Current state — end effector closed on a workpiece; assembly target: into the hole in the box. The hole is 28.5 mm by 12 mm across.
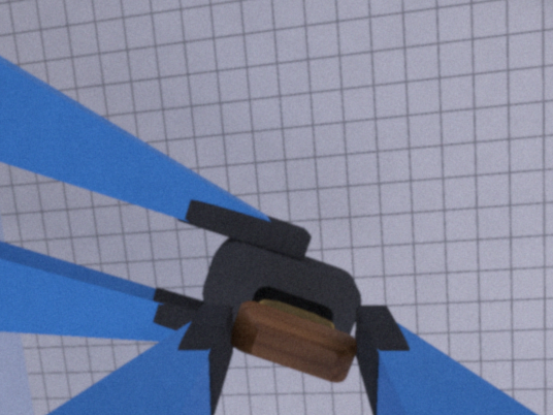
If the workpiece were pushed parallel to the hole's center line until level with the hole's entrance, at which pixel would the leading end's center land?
x=293, y=311
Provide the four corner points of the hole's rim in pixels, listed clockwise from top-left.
x=258, y=282, x=337, y=309, x=325, y=341, x=247, y=314
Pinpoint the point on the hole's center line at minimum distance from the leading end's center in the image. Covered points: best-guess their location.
x=292, y=316
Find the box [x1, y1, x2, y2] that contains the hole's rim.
[247, 282, 337, 341]
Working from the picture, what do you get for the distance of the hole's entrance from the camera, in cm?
20.8 cm
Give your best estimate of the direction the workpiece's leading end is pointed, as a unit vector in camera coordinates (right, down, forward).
[-0.01, -0.25, 0.97]
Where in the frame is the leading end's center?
x=293, y=316
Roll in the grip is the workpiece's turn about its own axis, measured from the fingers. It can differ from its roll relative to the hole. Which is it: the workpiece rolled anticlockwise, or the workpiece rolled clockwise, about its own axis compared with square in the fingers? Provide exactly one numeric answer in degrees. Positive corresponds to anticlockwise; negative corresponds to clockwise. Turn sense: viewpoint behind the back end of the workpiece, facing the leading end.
-19
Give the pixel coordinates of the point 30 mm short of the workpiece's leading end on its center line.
x=294, y=344
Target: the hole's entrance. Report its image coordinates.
x=292, y=312
